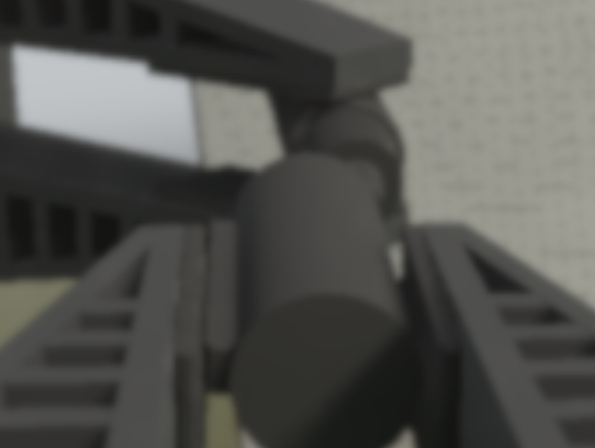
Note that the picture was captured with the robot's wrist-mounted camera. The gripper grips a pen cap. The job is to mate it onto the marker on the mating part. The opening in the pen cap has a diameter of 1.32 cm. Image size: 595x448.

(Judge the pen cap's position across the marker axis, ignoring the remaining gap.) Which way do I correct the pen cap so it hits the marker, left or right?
right
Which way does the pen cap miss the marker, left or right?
left
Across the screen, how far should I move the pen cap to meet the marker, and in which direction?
6.8 mm to the right
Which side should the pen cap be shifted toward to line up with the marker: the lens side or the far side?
the far side
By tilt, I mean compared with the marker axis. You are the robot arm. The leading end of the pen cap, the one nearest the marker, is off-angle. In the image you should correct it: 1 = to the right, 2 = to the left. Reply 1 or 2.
2
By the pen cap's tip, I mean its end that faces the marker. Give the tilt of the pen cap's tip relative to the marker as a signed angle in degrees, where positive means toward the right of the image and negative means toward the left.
+2°
